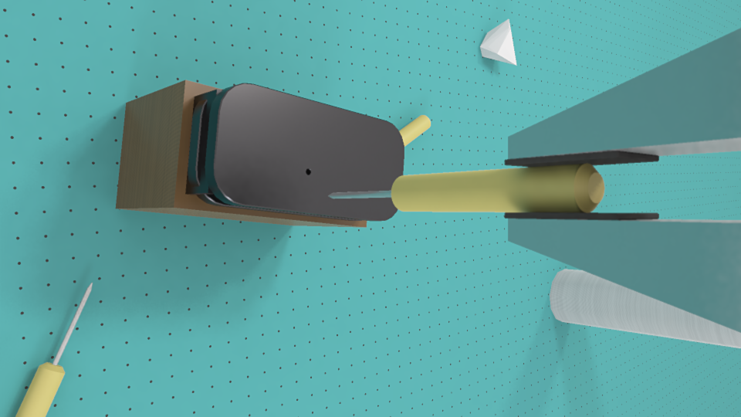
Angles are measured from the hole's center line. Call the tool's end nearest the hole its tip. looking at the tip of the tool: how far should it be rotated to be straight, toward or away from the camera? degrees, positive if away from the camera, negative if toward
-4°

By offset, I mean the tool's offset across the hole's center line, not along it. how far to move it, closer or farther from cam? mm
farther, 17.0 mm

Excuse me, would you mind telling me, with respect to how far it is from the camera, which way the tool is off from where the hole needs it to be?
Too near the camera

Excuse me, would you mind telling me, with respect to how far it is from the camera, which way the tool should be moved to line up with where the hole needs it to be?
Farther from the camera

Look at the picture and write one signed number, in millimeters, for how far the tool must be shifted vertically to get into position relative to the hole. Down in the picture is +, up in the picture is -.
-9.2 mm

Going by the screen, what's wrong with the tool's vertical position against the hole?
It's low

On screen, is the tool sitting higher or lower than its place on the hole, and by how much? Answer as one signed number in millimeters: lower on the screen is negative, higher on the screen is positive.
-9.2 mm
